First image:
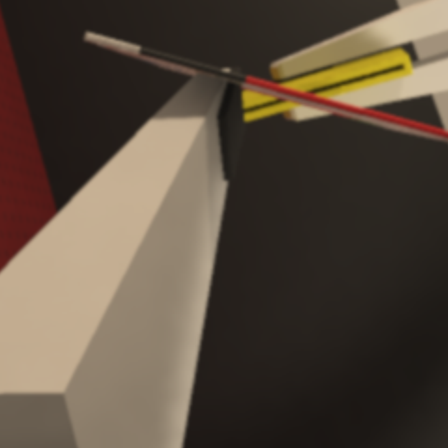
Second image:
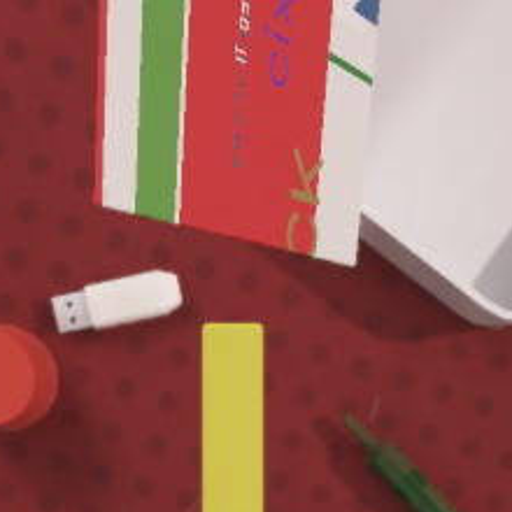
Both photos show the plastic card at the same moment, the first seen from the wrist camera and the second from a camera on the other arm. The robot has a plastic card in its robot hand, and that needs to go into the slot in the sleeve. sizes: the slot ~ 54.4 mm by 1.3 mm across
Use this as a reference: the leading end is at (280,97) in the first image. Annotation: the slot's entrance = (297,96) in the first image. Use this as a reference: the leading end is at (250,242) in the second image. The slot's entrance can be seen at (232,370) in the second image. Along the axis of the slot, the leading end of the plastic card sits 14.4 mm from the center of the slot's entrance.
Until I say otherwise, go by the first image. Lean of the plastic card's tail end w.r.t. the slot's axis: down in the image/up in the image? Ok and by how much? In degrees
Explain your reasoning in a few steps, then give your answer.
Leading end at (280,97)
50 mm back along its center line: (289,96)
If it were straight, that would be at (251,127)
The difference has a component of 30.9 px up in the image
At about 5.88 px/mm, that's 30.9 / 5.88 = 5.3 mm
Its tail end leans asin(5.3 / 50) = 6° that way, so its leading end points down in the image
Final answer: 6° up

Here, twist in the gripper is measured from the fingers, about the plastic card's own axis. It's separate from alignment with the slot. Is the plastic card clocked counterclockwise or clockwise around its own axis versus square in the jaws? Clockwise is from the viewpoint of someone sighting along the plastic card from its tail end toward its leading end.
clockwise

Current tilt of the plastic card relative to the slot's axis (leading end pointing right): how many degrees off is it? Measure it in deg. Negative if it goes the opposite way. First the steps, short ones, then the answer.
Leading end at (280,97)
50 mm back along its center line: (289,96)
If it were straight, that would be at (251,127)
The difference has a component of 38.5 px right
At about 5.92 px/mm, that's 38.5 / 5.92 = 6.5 mm
Its tail end leans asin(6.5 / 50) = 7° that way, so its leading end points left
Final answer: -7

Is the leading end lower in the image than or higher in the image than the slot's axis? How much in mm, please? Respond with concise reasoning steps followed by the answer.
Leading end at (280,97), slot at (297,96)
Gap along the axis ≈ 14.4 mm
Pushed straight in, it lands at (286,91)
Its miss has a component of 5.0 px up in the image
Scale that way ≈ 4.01 px/mm
Offset = 5.0 / 4.01 = 1.2 mm
Final answer: 1.2 mm higher

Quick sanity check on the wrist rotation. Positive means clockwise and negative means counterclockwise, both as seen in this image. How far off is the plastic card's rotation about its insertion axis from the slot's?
31°

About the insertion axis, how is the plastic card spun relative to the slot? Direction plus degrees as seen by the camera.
CW 31°

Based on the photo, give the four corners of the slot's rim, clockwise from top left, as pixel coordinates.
(196,122), (398,65), (399,70), (198,126)

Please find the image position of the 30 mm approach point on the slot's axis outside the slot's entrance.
(286,110)

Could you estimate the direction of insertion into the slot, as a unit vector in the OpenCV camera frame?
[0.01, -0.12, 0.99]

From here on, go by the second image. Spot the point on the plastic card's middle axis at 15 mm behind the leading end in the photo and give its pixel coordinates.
(260,95)

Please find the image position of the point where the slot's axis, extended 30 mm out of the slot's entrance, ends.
(232,87)

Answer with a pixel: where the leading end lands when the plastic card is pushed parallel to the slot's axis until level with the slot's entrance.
(250,373)

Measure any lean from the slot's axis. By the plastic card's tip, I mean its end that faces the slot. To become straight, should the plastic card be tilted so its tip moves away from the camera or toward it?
It should be tilted so its tip moves toward the camera.

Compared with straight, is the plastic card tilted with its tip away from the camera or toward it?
It's tilted with its tip away from the camera.
